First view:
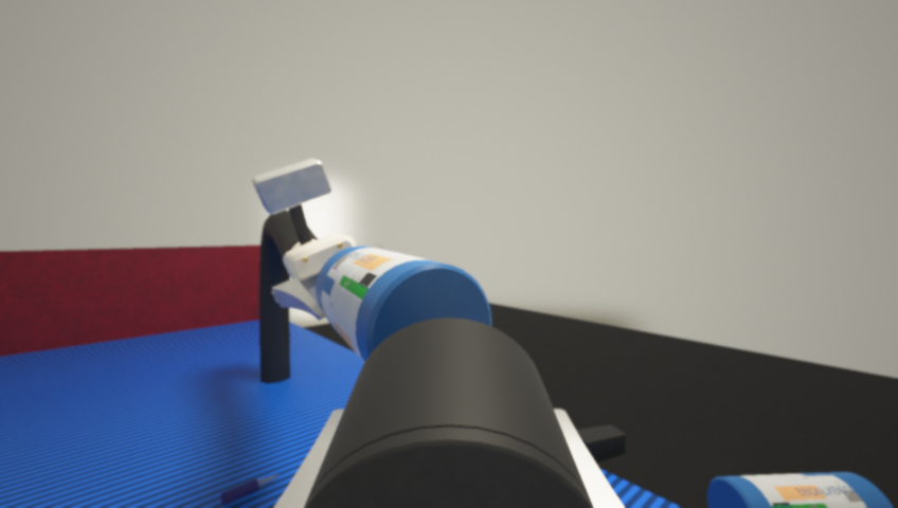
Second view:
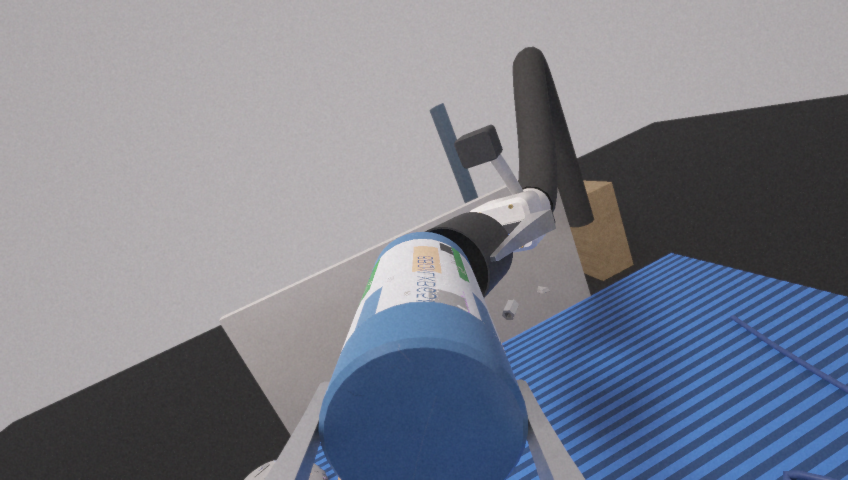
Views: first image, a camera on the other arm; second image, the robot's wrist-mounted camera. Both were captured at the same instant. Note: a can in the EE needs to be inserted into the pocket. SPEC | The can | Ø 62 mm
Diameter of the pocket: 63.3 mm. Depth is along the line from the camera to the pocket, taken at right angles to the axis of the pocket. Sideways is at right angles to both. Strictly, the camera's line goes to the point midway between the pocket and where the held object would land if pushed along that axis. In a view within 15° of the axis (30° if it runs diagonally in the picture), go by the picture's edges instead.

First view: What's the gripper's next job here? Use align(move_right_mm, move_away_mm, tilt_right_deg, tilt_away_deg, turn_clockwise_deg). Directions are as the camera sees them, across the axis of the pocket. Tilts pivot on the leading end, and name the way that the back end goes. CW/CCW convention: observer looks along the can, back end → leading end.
align(6.1, 7.6, 28, -10, 0)

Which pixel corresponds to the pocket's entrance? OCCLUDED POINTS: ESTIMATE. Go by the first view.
(449, 406)

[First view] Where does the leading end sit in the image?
(436, 333)

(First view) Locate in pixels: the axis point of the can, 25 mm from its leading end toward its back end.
(414, 320)

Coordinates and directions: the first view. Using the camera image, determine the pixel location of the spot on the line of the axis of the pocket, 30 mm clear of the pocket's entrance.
(449, 362)

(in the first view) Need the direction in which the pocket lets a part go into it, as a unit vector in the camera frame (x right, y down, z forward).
[0.00, 0.24, -0.97]

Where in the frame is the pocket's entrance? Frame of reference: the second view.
(446, 270)

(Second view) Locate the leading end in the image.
(422, 279)

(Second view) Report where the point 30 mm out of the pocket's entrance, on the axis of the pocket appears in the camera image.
(427, 285)

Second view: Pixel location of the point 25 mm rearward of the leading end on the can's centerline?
(422, 295)

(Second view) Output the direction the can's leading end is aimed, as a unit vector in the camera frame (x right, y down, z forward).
[-0.01, -0.25, 0.97]

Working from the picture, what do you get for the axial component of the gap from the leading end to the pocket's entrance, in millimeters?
42.0

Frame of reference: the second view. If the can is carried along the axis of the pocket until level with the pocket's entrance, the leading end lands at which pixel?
(450, 259)

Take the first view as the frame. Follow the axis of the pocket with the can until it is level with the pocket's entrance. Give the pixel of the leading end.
(432, 386)
